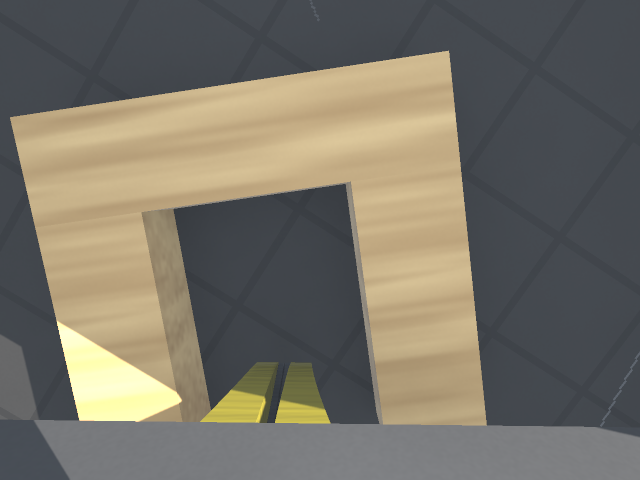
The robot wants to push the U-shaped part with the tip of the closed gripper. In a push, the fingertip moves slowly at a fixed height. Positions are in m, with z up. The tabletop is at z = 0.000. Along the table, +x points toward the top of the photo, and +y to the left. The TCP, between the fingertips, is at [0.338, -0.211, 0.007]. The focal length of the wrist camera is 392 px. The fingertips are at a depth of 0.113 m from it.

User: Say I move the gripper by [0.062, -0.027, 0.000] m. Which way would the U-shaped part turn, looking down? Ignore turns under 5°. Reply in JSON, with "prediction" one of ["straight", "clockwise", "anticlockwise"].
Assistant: {"prediction": "anticlockwise"}
